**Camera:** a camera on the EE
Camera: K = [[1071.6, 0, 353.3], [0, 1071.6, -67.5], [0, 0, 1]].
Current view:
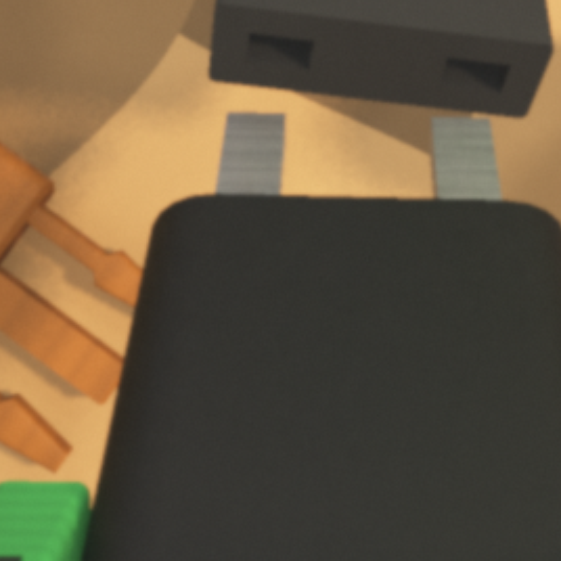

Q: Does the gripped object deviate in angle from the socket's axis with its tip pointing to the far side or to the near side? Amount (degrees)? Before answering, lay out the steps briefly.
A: Tip at (358, 125)
30 mm back along its center line: (357, 367)
If it were straight, that would be at (350, 397)
The difference has a component of 26.1 px to the near side
At about 5.37 px/mm, that's 26.1 / 5.37 = 4.9 mm
Its rear end leans asin(4.9 / 30) = 9° that way, so its tip points to the far side
Final answer: 9° to the far side
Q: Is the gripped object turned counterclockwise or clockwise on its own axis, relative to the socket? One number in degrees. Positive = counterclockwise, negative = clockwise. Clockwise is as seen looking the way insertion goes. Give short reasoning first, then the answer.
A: Across its tip, its midline runs from (228, 122) to (487, 128)
Matched to the socket, that would run from (228, 110) to (484, 140)
So it's rolled about 7° counterclockwise
Final answer: 7
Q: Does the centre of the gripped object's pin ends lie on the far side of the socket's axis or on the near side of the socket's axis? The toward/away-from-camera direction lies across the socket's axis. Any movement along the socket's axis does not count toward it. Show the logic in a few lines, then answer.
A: Tip at (358, 125), socket at (377, 63)
Gap along the axis ≈ 6.1 mm
Pushed straight in, it lands at (359, 82)
Its miss has a component of 18.9 px to the far side
Scale that way ≈ 5.87 px/mm
Offset = 18.9 / 5.87 = 3.2 mm
Final answer: Far side
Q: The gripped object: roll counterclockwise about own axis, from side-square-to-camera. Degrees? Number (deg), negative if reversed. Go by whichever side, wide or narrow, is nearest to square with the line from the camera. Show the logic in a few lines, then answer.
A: Across its tip, its midline runs from (228, 122) to (487, 128)
Square to the camera, that would run from (228, 125) to (487, 125)
So it's rolled about 2° clockwise
Final answer: -2
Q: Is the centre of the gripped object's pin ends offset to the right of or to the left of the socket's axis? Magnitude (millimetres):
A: 2.0 mm left
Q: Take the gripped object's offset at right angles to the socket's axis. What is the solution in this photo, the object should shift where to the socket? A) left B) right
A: B
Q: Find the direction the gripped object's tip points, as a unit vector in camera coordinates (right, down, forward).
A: [0.00, -0.54, 0.84]
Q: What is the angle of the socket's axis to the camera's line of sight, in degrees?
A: 49
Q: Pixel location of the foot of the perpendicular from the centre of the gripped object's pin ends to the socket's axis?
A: (377, 107)
